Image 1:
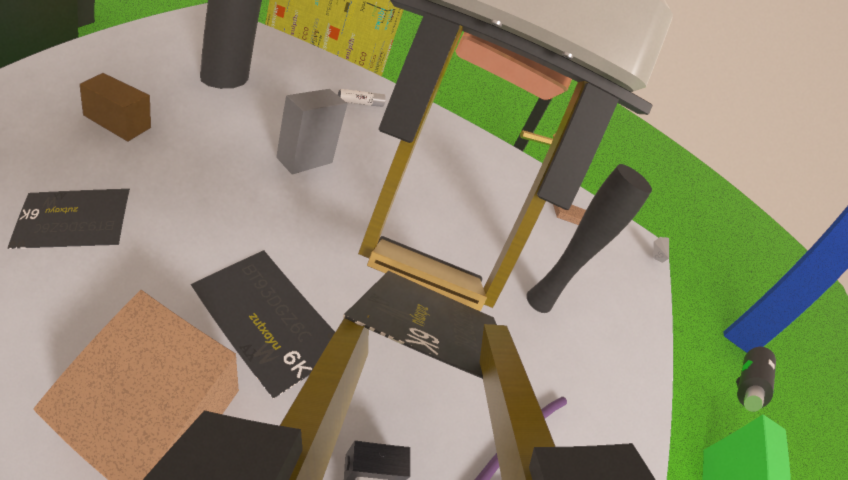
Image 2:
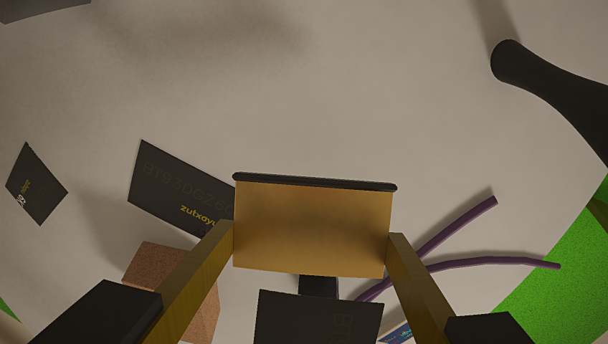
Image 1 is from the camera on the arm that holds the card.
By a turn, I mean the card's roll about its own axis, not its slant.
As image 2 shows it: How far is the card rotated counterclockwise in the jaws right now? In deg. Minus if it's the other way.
+20
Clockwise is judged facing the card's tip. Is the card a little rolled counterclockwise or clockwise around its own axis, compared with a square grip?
Counterclockwise
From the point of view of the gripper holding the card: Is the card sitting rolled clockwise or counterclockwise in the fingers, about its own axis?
Clockwise
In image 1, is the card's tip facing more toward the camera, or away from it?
Away
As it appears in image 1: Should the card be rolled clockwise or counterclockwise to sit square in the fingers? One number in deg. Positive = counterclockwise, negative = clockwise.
+20
